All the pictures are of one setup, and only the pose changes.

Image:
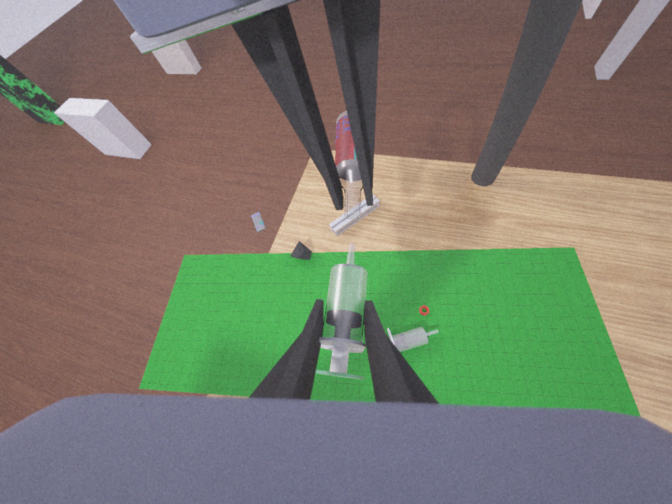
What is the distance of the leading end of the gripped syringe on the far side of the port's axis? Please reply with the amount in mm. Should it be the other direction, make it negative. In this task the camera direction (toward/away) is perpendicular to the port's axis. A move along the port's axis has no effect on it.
6
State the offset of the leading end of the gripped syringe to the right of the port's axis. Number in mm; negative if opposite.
0
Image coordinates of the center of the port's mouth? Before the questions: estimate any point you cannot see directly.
(352, 216)
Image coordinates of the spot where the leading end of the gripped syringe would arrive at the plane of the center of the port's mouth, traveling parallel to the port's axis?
(352, 220)

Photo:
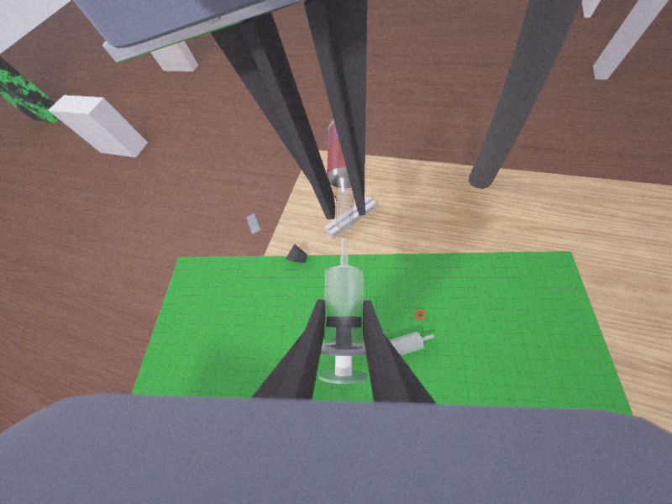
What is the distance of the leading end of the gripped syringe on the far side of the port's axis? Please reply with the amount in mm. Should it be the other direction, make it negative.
-2
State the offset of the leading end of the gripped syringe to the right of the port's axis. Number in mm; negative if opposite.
0
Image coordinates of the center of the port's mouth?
(344, 226)
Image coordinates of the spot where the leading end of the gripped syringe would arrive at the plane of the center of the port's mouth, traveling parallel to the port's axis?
(344, 224)

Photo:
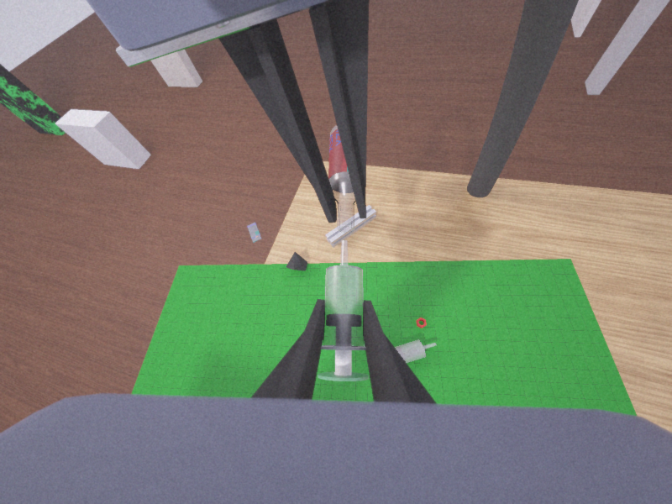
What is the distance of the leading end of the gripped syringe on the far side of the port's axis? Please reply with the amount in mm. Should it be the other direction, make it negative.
1
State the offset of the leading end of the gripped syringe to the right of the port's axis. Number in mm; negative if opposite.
-1
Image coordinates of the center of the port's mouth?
(345, 229)
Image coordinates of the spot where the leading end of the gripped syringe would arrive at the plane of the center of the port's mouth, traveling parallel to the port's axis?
(344, 229)

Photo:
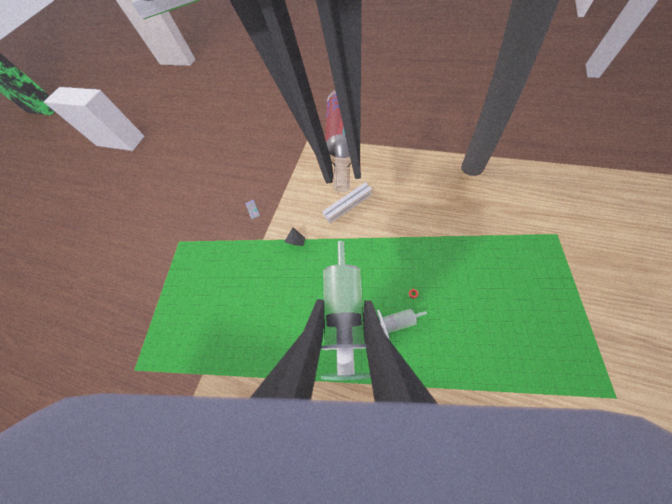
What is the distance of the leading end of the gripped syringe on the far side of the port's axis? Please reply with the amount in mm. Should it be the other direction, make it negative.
-1
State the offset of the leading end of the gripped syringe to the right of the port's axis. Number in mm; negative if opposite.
0
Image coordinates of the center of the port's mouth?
(341, 189)
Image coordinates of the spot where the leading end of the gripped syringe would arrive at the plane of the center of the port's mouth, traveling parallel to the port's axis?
(341, 188)

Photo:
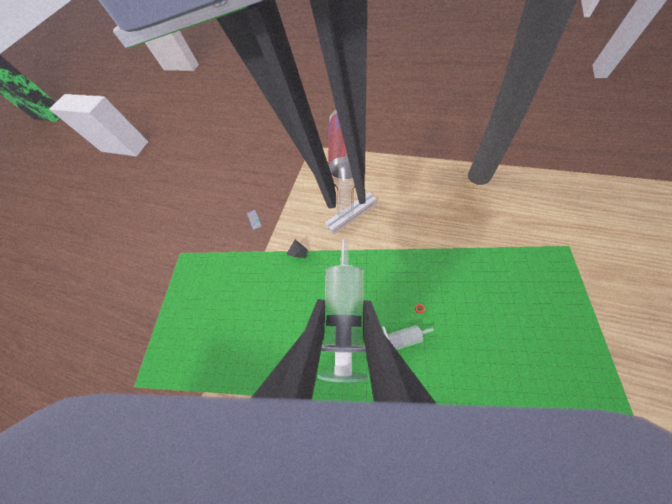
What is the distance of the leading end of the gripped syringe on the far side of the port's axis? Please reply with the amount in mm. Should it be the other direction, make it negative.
0
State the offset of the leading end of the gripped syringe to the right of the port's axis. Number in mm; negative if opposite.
0
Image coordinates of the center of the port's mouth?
(345, 214)
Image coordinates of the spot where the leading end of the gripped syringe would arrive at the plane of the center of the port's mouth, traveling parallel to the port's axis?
(345, 214)

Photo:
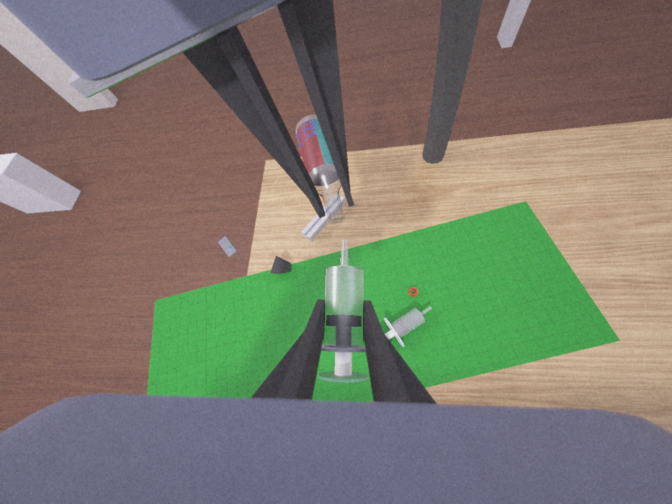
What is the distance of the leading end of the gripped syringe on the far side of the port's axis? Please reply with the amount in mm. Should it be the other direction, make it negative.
-1
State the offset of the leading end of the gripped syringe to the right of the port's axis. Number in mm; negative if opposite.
1
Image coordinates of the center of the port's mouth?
(337, 220)
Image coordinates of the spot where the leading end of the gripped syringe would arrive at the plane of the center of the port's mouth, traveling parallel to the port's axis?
(338, 218)
